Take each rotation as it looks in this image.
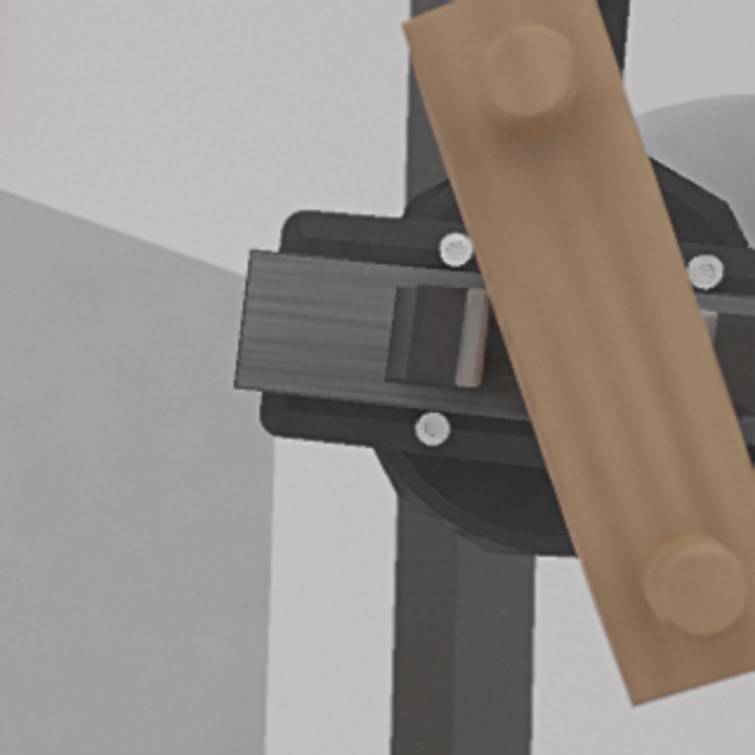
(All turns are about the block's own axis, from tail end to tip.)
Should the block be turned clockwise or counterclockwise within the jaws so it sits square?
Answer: Clockwise

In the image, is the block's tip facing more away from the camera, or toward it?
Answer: Toward

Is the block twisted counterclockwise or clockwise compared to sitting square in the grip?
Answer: Counterclockwise
